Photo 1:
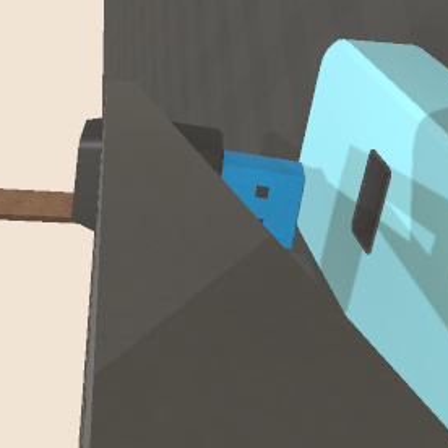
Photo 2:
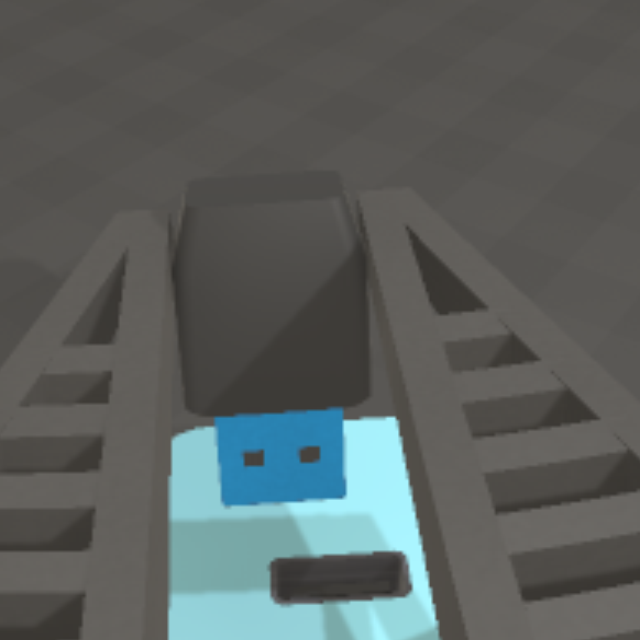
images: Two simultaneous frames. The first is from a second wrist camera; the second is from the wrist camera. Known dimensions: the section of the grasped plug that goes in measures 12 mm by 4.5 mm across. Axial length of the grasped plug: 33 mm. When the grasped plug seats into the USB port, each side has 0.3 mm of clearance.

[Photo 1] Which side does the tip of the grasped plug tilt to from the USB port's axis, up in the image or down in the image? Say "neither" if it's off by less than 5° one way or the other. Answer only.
down

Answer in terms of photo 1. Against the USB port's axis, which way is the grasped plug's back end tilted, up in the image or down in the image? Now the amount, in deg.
6° up

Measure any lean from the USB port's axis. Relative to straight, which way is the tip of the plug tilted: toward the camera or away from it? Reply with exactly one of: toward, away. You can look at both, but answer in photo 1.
toward

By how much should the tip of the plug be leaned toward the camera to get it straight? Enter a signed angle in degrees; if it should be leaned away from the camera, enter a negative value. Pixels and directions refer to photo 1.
-12°

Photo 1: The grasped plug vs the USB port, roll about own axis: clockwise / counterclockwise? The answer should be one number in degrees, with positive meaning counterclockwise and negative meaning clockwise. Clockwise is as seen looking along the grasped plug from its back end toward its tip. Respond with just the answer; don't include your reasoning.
1

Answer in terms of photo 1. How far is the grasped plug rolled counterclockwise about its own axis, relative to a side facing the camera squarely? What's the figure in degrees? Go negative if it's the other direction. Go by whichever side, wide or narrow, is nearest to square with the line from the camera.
-32

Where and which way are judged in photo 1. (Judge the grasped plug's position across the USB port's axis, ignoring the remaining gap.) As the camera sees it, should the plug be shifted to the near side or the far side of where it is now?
the near side

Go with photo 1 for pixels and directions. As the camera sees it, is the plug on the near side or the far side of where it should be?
the far side
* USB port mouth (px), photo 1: (370, 201)
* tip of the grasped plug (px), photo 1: (297, 205)
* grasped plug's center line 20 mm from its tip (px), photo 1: (162, 183)
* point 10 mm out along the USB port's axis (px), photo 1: (301, 197)
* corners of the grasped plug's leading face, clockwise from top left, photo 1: (302, 161), (306, 178), (292, 250), (288, 231)
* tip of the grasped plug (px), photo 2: (283, 491)
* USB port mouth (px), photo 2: (340, 577)
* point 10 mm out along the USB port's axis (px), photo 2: (341, 514)
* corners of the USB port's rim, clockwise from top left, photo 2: (275, 562), (400, 554), (406, 592), (277, 600)
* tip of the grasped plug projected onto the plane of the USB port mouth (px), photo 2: (284, 539)
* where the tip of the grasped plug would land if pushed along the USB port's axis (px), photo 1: (345, 208)
